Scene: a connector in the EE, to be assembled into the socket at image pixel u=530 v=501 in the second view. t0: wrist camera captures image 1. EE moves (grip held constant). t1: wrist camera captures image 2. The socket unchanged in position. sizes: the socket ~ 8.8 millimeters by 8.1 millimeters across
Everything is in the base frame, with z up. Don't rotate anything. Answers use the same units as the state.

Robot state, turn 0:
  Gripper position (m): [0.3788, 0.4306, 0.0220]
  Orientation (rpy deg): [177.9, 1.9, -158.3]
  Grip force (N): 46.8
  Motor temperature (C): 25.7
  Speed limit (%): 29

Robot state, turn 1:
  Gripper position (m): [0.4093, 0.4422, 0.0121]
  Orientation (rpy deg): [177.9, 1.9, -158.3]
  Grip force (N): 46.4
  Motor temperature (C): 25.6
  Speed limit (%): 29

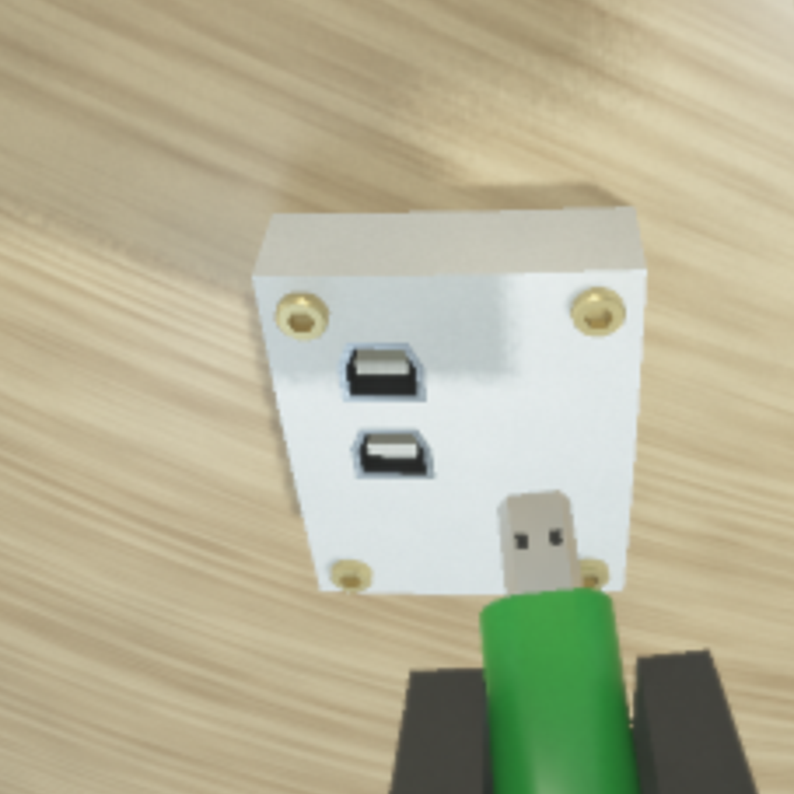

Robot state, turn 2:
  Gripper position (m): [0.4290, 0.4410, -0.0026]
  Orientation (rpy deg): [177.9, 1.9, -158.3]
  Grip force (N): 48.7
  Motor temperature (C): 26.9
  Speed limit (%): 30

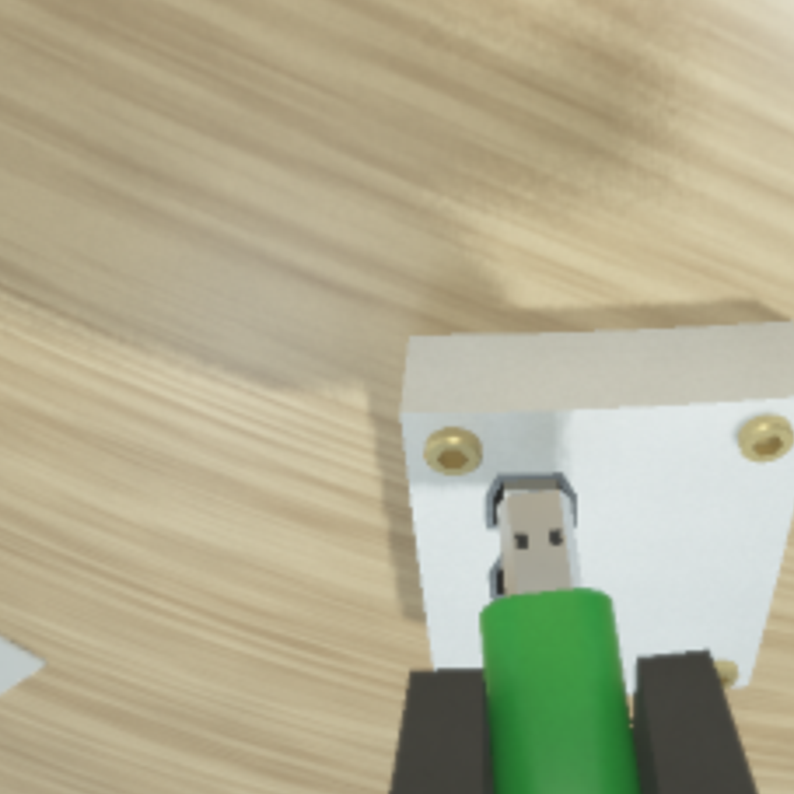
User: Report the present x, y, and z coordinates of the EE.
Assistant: [0.4290, 0.4410, -0.0026]

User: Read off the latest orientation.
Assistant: [177.9, 1.9, -158.3]

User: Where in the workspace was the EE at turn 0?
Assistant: [0.3788, 0.4306, 0.0220]

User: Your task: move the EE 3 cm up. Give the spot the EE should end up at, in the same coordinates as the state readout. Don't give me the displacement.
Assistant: [0.4290, 0.4410, 0.0274]

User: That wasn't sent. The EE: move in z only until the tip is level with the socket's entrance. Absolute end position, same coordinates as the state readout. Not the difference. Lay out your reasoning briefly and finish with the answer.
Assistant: Now at [0.4290, 0.4410, -0.0026]
Move by [0.0000, 0.0000, -0.0063]
x: 0.4290 + 0.0000 = 0.4290
y: 0.4410 + 0.0000 = 0.4410
z: -0.0026 - 0.0063 = -0.0089
Answer: [0.4290, 0.4410, -0.0089]
